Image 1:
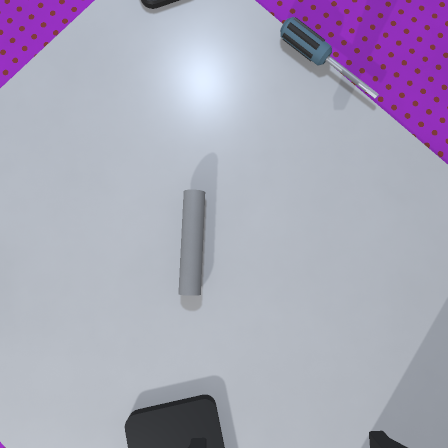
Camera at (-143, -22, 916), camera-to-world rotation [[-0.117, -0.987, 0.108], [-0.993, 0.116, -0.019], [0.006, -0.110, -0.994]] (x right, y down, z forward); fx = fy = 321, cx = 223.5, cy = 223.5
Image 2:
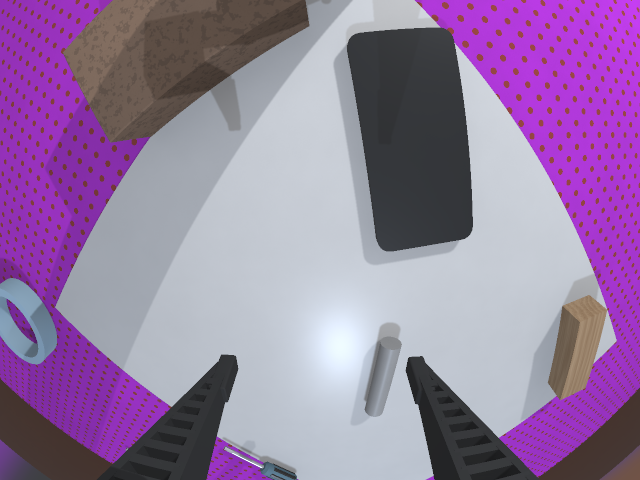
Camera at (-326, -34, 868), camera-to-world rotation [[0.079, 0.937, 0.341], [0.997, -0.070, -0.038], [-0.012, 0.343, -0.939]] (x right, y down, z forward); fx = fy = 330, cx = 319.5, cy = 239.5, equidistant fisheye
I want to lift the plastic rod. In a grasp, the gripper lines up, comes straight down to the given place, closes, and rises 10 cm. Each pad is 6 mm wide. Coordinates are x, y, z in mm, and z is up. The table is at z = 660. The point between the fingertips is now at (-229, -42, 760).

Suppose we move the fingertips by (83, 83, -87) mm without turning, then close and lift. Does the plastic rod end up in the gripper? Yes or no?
No

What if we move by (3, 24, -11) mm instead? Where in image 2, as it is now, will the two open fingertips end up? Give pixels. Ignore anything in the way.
(293, 351) and (448, 348)

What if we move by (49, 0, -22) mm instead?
(264, 399) and (392, 400)

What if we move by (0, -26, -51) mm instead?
(214, 305) and (342, 308)
